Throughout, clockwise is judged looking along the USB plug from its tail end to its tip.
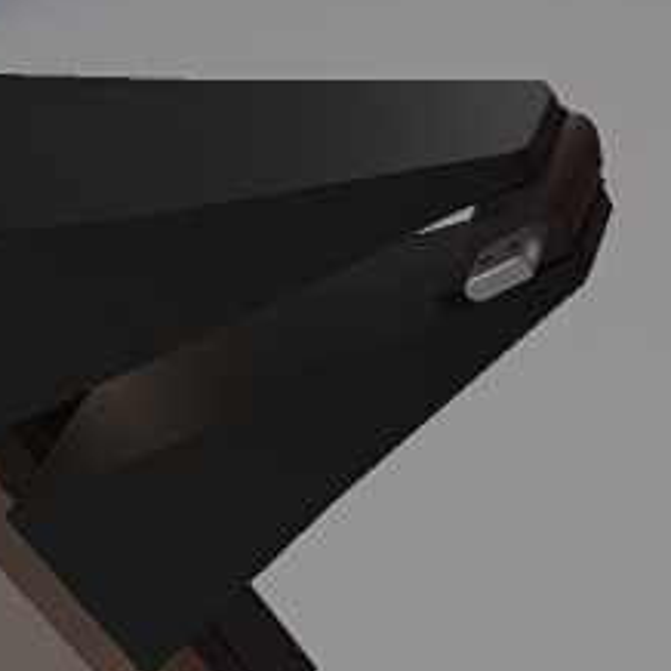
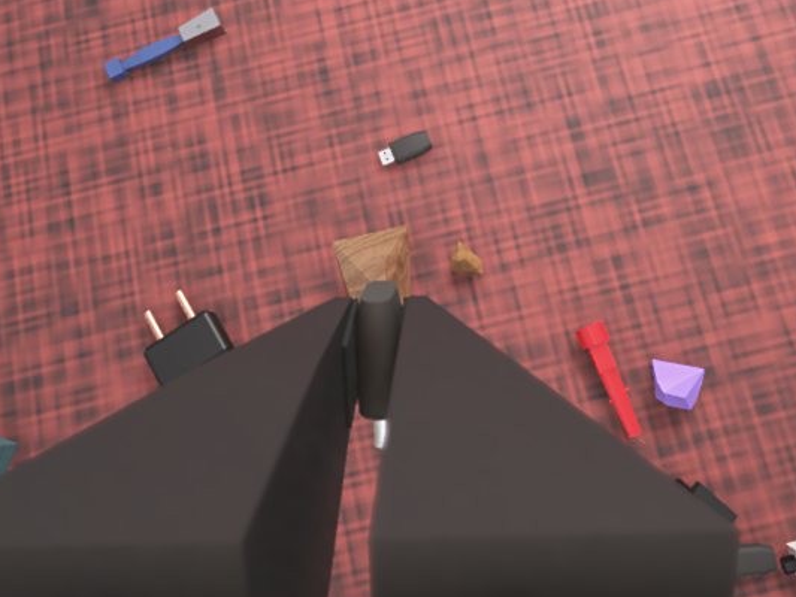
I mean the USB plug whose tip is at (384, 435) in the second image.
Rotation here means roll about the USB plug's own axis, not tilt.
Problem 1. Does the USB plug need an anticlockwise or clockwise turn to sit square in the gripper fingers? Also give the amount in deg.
Anticlockwise, 7°
